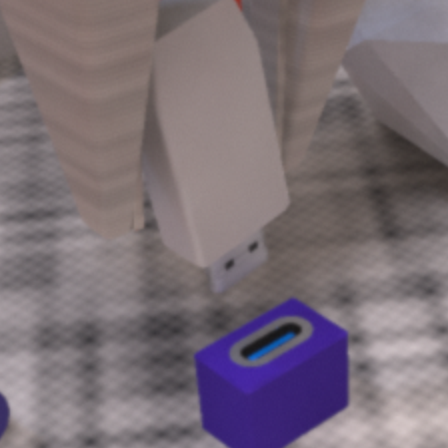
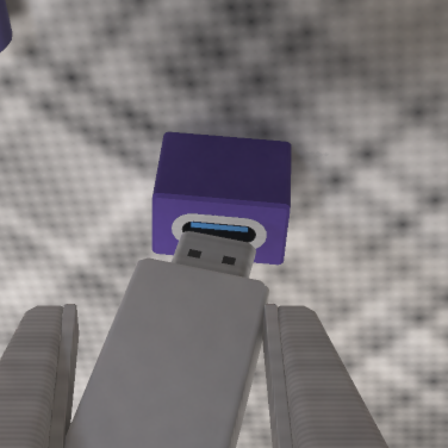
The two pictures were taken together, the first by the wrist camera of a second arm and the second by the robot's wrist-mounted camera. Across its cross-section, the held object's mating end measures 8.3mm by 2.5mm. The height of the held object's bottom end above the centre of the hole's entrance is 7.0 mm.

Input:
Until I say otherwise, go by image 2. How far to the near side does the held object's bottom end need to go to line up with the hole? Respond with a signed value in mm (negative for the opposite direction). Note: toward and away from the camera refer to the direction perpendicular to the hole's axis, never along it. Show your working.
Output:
Image 2: tip at [218, 243], hole at [218, 232]
Image 1: tip at [239, 273], hole at [271, 341]
Let g be the gap along the axis, d the offset away from image 2's camera, and s the offset to the right in image 2
s ≈ 0.1 mm
In image 2 it looks 1.2 mm out along the axis: 0.71 g + 0.71 d = 1.2
In image 1 it looks 8.1 mm out along the axis: 0.78 g - 0.49 d + 0.38 s = 8.1
Solving: g = 7.0 mm, d = -5.3 mm
Final answer: -5.3
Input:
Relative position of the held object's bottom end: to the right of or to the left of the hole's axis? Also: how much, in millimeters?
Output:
0.1 mm right
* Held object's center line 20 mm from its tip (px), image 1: [204, 131]
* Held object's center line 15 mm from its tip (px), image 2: [182, 352]
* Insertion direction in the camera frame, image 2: [0.11, -0.61, 0.79]
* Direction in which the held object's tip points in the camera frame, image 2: [0.26, -0.59, 0.76]
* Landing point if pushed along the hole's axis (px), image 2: [222, 199]
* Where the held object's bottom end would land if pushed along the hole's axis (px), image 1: [243, 320]
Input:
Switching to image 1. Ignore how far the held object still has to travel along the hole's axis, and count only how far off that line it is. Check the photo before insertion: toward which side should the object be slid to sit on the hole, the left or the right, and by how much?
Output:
The right, 3.1 mm
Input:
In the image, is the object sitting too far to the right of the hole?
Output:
No
